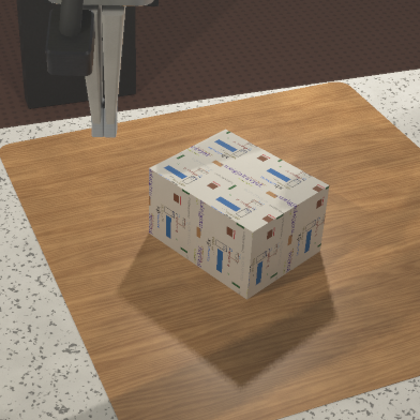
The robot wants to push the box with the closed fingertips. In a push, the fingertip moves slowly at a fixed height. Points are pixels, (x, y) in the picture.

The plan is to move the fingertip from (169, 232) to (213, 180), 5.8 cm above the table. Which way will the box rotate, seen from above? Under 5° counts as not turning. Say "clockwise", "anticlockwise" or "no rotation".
clockwise
